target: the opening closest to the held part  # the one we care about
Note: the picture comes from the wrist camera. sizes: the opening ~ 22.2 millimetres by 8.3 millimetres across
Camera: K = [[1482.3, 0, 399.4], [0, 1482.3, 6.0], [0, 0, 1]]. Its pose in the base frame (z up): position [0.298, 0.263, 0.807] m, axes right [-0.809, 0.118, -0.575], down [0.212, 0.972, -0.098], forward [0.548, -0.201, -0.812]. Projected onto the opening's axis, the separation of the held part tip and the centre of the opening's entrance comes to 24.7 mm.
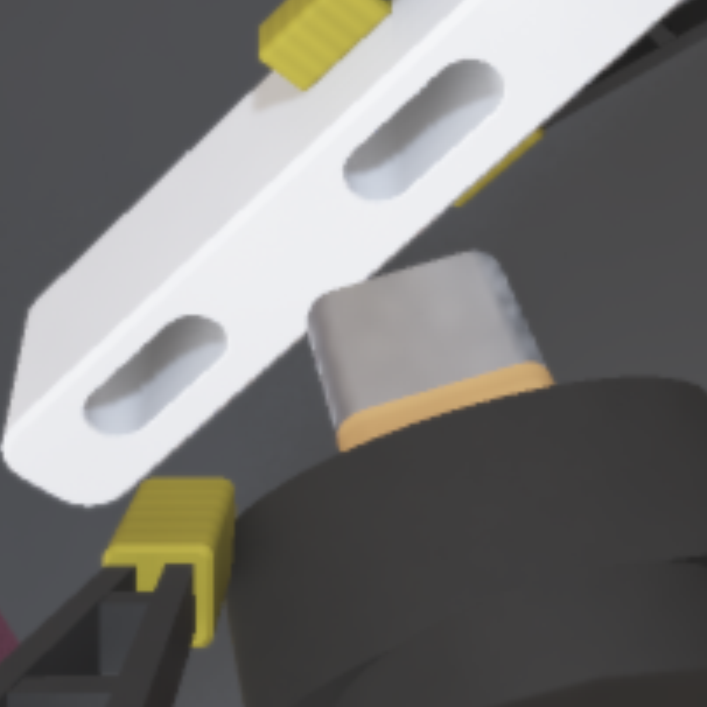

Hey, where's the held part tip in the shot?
[402, 291]
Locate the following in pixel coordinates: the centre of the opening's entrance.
[424, 132]
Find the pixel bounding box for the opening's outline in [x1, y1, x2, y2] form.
[344, 60, 505, 201]
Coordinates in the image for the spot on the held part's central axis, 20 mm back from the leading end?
[460, 450]
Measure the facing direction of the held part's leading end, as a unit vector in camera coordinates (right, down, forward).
[-0.25, -0.54, 0.81]
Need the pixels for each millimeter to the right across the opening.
8.9
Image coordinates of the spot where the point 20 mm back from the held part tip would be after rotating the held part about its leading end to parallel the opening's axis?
[423, 441]
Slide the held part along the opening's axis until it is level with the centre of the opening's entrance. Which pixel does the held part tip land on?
[382, 149]
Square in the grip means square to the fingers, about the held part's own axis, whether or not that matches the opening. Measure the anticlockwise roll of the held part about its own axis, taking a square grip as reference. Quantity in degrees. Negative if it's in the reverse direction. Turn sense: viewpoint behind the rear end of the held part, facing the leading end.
+8
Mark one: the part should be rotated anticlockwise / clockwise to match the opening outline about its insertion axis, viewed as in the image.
anticlockwise
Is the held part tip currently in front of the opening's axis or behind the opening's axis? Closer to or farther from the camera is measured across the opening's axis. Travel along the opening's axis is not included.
Behind
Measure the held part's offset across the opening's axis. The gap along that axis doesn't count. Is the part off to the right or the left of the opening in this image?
The left
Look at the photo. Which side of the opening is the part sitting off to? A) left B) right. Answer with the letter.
A
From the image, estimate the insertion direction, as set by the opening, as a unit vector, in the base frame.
[0.45, -0.65, -0.61]
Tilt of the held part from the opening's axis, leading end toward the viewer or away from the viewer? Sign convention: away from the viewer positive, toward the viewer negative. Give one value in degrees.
-6
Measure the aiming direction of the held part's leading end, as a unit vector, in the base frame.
[0.53, -0.71, -0.46]
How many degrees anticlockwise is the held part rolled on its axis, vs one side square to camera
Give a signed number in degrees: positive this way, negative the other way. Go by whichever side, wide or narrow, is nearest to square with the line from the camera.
-7
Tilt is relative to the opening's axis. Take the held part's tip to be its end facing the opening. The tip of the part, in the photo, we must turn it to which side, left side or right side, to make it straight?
right
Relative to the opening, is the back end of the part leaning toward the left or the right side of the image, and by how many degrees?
Toward the right side, 9 degrees
